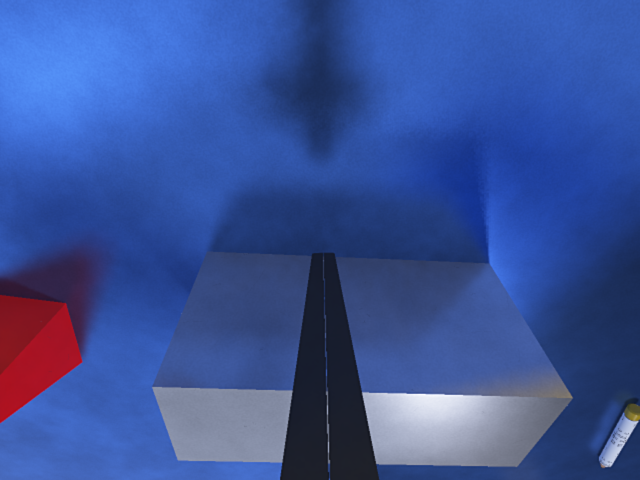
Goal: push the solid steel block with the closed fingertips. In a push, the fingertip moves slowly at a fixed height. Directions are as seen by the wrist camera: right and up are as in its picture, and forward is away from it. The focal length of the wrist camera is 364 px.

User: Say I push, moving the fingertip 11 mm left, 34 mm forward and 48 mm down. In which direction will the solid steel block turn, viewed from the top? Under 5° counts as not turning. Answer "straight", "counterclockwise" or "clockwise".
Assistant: counterclockwise

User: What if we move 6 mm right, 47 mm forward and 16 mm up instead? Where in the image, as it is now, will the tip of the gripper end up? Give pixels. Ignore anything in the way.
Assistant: [334, 222]

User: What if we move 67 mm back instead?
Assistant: [327, 282]

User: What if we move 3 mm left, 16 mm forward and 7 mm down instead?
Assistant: [315, 275]

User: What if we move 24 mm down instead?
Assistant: [323, 325]

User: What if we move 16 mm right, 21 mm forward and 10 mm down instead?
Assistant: [360, 282]

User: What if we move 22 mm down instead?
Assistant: [323, 319]
